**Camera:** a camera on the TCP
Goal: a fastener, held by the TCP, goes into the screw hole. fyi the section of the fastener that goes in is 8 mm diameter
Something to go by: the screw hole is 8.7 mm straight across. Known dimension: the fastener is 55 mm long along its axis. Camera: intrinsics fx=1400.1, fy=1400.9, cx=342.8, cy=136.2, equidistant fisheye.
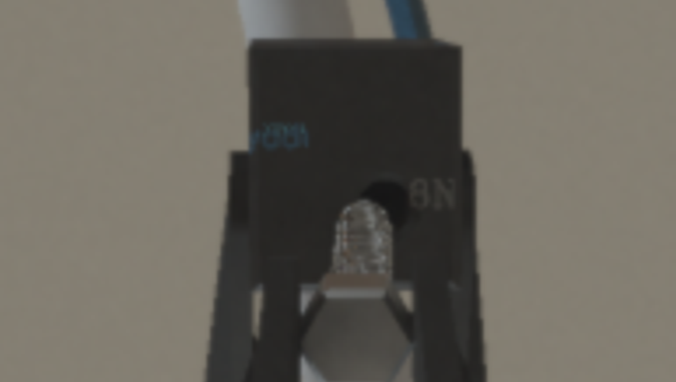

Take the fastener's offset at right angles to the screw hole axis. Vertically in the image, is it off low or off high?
Low

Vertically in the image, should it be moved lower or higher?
Higher

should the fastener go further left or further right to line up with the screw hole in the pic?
further right

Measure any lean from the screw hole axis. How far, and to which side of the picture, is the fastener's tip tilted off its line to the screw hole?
5° to the right

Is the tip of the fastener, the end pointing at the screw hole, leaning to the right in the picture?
Yes

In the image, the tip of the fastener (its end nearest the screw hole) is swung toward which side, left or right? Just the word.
right

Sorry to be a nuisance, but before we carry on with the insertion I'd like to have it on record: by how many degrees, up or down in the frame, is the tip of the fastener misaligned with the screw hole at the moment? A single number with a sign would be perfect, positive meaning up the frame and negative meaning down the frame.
+5°
